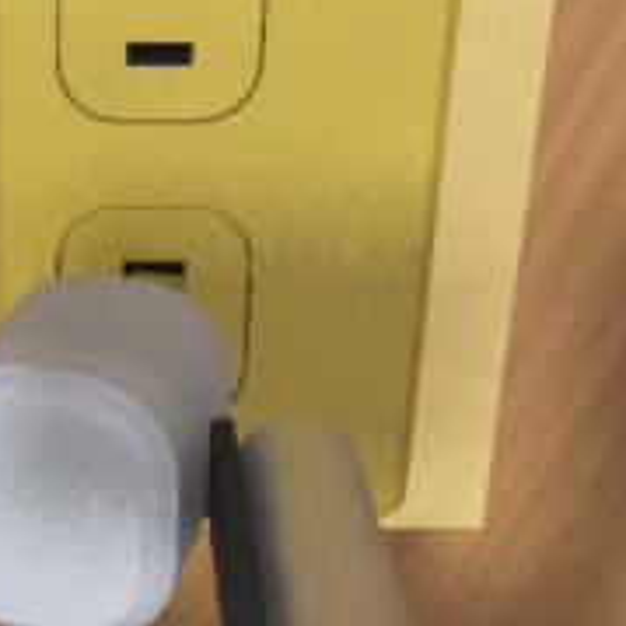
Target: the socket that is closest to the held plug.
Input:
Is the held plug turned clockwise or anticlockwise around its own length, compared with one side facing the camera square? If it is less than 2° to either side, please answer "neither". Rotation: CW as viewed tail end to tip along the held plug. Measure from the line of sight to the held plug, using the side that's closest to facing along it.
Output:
Anticlockwise

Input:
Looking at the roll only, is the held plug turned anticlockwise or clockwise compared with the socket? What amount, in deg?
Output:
0°

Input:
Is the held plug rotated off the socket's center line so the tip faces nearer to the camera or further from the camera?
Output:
Further

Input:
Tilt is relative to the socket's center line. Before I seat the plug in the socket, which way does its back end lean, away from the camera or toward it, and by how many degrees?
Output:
Toward the camera, by 5 degrees.

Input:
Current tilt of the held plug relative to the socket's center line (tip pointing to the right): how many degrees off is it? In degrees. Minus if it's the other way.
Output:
16

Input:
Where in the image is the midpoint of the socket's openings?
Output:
(153, 317)

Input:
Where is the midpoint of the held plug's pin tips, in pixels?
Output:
(160, 328)

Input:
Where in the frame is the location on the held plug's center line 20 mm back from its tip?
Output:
(117, 398)

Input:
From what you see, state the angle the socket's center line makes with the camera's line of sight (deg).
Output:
26

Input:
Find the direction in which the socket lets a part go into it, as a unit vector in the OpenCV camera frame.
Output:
[0.00, -0.48, 0.87]

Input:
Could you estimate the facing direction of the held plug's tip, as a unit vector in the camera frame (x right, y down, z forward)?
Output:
[0.28, -0.42, 0.86]

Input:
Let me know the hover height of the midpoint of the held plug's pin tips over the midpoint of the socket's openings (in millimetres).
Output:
2.8

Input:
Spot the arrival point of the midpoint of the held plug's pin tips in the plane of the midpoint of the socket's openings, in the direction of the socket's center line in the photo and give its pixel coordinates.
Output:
(159, 317)

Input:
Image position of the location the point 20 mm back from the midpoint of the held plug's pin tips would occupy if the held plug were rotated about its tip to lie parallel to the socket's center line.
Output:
(168, 408)
